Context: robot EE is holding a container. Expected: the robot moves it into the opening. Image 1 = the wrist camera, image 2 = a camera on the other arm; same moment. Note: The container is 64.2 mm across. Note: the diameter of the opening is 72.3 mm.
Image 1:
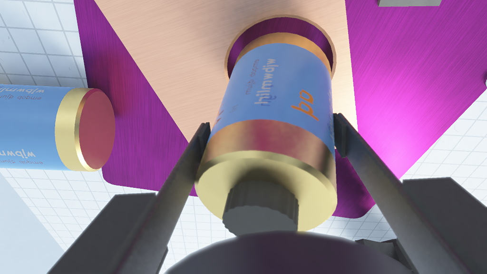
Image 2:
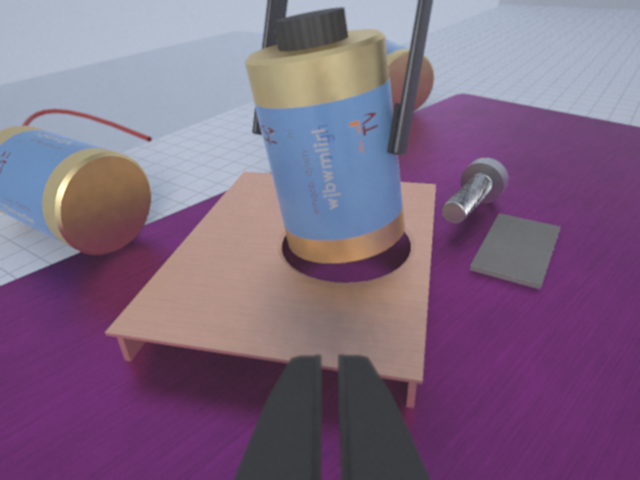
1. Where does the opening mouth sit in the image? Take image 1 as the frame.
(279, 69)

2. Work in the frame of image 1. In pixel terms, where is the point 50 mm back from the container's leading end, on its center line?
(273, 126)

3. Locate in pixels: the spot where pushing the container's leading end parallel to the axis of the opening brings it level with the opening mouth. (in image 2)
(346, 243)

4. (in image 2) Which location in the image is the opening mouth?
(345, 242)

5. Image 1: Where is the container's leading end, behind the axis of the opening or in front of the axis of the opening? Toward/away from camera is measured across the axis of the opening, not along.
Behind

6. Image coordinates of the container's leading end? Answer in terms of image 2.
(346, 234)

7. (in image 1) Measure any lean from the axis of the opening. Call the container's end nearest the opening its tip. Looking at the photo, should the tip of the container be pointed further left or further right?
It should be pointed further left.

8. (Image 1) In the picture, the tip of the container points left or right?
right

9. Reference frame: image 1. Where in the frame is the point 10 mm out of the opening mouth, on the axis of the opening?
(280, 77)

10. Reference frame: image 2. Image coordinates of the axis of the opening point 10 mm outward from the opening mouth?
(345, 226)

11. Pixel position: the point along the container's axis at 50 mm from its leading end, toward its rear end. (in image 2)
(331, 147)

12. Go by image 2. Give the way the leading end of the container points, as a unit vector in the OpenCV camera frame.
[0.18, 0.86, 0.48]

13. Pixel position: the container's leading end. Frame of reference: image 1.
(281, 76)

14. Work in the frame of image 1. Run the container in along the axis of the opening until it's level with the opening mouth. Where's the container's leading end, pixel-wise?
(280, 71)

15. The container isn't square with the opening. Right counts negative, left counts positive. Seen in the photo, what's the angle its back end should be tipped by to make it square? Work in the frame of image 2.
-8.3°

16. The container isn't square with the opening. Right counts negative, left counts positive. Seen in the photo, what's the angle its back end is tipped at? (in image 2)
8.3°
